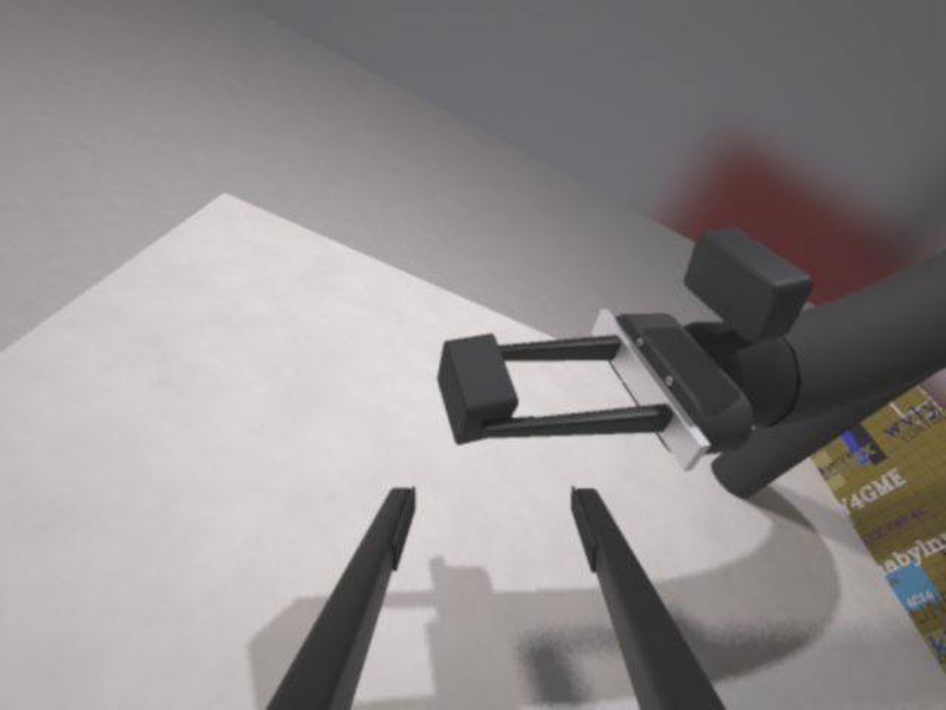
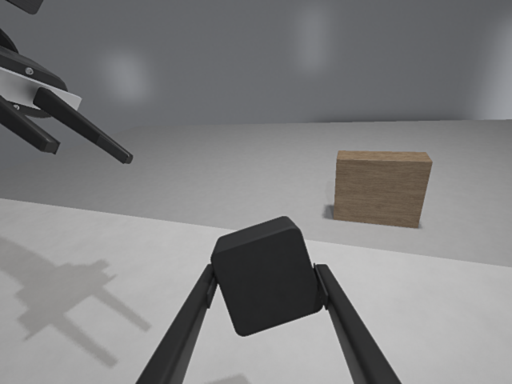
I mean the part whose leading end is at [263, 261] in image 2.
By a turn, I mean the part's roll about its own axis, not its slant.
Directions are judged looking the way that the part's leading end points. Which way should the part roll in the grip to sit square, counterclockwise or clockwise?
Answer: Clockwise
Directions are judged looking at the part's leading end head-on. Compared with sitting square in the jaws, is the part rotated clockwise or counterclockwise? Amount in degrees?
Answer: Clockwise, 17°
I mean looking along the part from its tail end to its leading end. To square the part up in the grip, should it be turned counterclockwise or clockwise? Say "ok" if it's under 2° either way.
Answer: Clockwise
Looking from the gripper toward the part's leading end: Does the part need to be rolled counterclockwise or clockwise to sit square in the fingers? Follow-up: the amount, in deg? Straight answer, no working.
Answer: Clockwise, 17°
